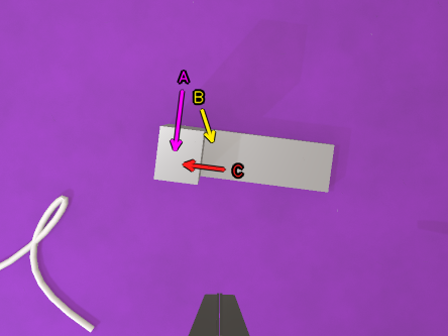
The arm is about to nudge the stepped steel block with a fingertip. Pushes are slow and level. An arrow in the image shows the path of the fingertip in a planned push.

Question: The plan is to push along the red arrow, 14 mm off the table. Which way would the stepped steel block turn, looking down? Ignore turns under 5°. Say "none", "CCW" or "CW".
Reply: CW
